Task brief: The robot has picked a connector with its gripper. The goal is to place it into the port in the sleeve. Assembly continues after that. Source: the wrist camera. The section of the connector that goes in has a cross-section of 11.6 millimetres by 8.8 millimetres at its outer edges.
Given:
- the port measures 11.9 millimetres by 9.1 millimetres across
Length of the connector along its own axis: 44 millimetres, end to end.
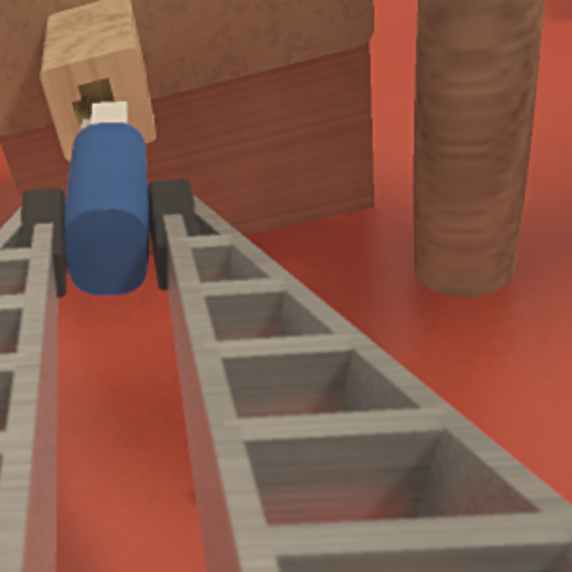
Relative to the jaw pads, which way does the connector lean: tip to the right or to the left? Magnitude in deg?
Right, 3°

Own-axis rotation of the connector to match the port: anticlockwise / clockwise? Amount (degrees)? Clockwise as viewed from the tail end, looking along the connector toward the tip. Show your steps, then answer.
Across its tip, its midline runs from (89, 130) to (133, 128)
Matched to the port, that would run from (89, 134) to (132, 124)
So it's rolled about 11° clockwise
So: Anticlockwise, 11°

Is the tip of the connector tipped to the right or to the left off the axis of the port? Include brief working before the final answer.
Tip at (111, 129)
30 mm back along its center line: (108, 206)
If it were straight, that would be at (115, 206)
The difference has a component of 7.2 px to the left
At about 5.93 px/mm, that's 7.2 / 5.93 = 1.2 mm
Its tail end leans asin(1.2 / 30) = 2° that way, so its tip points to the right
So: Right

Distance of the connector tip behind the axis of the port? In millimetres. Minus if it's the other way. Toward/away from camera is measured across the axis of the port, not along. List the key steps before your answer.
Tip at (111, 129), port at (99, 107)
Gap along the axis ≈ 15.8 mm
Pushed straight in, it lands at (109, 98)
Its miss has a component of 8.5 px toward the viewer
Scale that way ≈ 4.38 px/mm
Offset = 8.5 / 4.38 = 1.9 mm
So: -1.9

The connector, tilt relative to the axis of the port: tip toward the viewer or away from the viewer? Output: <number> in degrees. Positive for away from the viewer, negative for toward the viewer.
0

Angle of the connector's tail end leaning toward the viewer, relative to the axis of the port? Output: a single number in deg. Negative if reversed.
0

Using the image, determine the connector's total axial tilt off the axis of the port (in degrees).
2°

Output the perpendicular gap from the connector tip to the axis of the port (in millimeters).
2.9 mm
